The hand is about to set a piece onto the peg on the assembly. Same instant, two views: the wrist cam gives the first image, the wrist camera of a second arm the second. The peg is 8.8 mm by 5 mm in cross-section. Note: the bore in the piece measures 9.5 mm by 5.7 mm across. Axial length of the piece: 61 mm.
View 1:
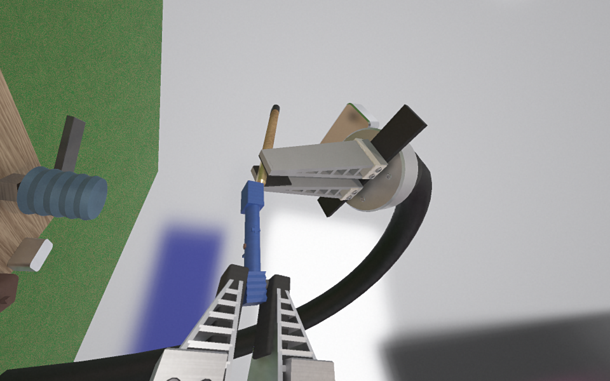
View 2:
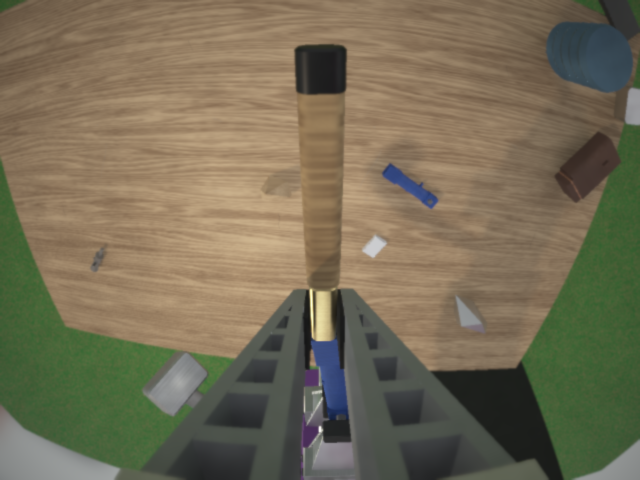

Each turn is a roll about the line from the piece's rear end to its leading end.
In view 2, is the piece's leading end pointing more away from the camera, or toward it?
Toward
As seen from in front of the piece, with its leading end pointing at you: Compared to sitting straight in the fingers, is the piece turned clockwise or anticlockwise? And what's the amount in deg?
1 degree anticlockwise
